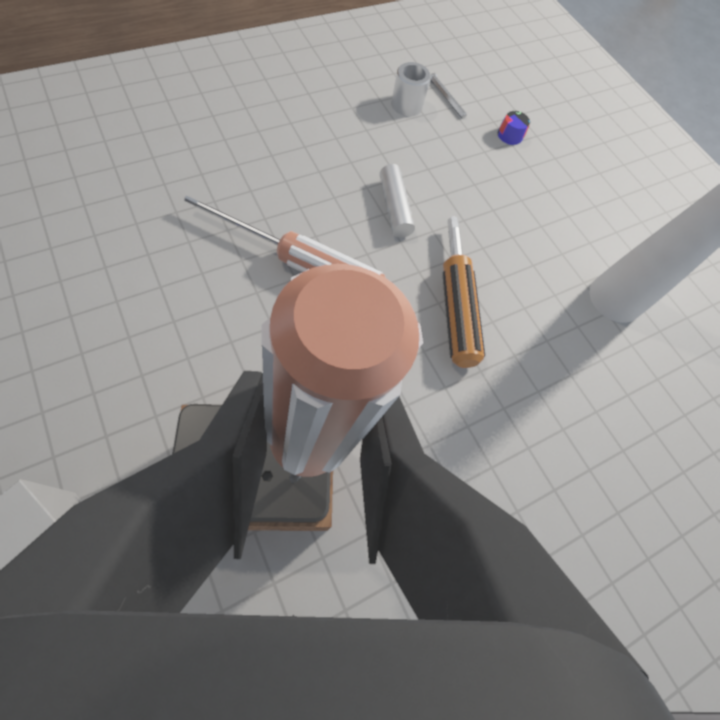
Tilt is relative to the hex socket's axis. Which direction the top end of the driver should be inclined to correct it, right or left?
It should be inclined to the left.

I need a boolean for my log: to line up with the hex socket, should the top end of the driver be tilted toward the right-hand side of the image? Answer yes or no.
no

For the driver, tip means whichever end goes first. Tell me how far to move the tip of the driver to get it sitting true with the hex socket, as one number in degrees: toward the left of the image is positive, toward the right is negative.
-4°

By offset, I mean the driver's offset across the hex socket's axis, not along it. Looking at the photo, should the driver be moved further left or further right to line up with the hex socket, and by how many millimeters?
Further left, 11.7 mm

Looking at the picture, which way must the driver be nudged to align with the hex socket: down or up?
Up

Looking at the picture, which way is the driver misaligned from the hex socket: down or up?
Down
